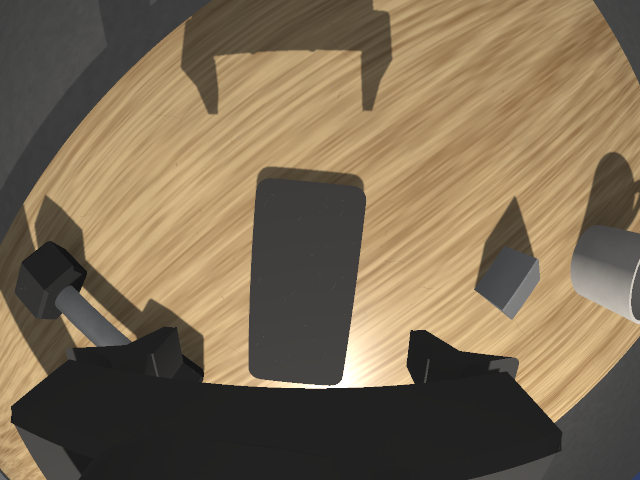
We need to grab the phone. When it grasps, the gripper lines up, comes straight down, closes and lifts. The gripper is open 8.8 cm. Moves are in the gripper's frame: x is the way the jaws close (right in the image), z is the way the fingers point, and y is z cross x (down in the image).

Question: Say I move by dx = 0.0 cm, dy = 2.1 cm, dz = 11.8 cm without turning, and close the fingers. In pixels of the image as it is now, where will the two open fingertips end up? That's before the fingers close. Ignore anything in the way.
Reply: (246, 295) and (364, 295)

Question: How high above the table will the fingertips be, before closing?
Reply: 0.7 cm

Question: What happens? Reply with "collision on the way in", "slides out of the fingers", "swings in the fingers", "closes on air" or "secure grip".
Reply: secure grip

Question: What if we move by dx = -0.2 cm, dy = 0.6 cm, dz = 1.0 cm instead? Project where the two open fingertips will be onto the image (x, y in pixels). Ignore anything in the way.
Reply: (186, 346) and (395, 350)

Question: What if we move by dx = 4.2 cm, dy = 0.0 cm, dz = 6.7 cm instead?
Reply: (296, 292) and (445, 289)

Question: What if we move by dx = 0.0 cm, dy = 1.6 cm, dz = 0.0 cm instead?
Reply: (187, 379) and (403, 383)

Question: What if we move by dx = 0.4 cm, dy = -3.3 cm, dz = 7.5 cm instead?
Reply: (231, 231) and (384, 231)
